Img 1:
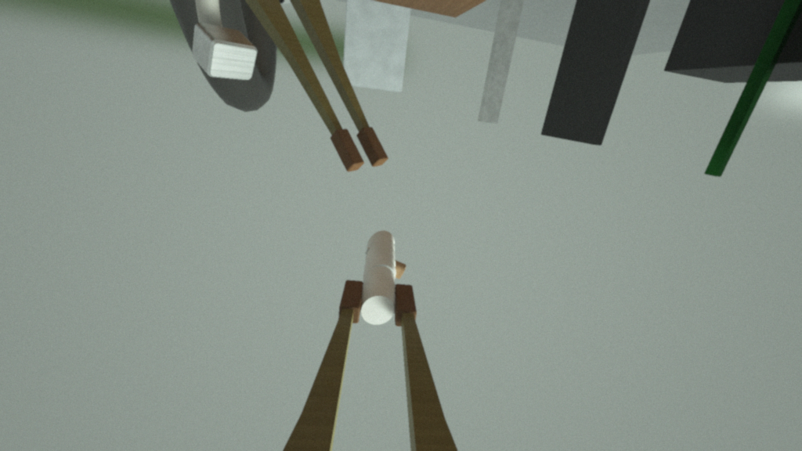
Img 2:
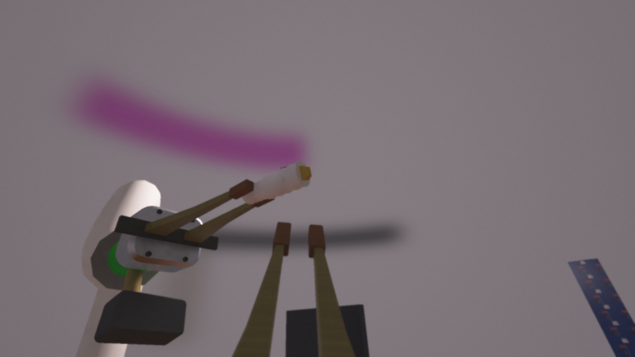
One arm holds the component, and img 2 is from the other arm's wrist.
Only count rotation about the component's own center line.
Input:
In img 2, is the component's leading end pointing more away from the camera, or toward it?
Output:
toward

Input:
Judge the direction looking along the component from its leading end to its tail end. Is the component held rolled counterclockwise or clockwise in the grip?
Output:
counterclockwise
